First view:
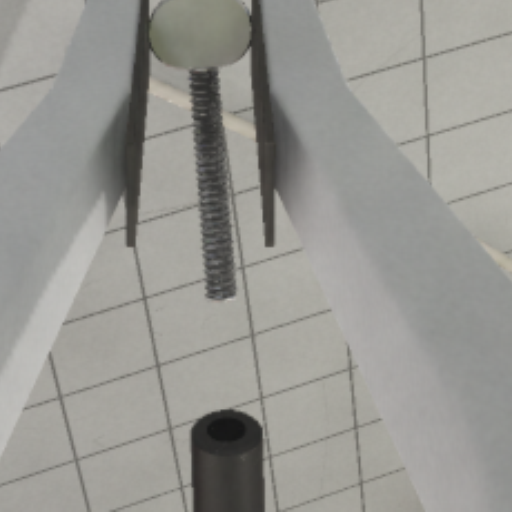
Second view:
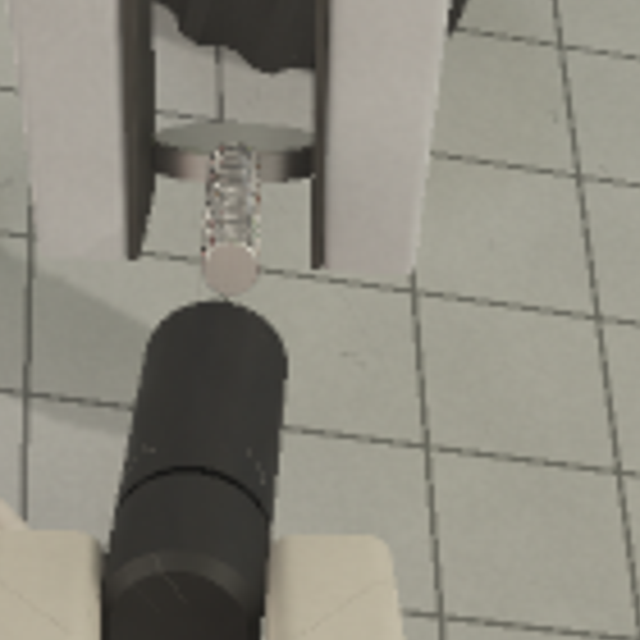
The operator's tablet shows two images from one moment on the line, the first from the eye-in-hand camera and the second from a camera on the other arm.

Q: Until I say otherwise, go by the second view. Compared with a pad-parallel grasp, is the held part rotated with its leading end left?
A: no

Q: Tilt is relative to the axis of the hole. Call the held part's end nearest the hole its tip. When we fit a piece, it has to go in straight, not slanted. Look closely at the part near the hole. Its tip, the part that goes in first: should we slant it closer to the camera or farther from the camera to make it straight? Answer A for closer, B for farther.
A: B

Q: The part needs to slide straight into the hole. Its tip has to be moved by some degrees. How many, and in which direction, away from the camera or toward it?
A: 10 degrees, away from the camera.

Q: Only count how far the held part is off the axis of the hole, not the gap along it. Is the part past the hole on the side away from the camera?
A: Yes

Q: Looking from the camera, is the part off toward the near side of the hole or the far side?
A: Far side

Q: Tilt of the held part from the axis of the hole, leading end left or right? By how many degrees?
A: 2° right

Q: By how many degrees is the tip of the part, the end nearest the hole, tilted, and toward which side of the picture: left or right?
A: 2° to the right
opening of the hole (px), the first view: [226, 429]
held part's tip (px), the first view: [221, 297]
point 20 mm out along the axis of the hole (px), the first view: [221, 268]
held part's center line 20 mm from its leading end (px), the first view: [208, 127]
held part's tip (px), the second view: [230, 269]
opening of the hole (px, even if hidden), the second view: [216, 361]
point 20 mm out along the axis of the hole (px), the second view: [236, 220]
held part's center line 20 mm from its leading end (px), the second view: [233, 191]
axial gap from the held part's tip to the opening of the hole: 15.6 mm
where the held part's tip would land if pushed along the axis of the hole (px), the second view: [214, 382]
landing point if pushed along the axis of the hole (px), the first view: [225, 422]

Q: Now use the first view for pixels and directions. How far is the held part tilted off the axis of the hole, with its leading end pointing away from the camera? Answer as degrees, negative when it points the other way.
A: -10

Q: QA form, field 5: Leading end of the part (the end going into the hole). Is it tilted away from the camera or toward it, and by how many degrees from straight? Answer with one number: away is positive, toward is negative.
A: -10°

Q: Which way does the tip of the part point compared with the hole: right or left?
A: Right

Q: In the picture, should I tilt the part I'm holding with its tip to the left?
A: Yes
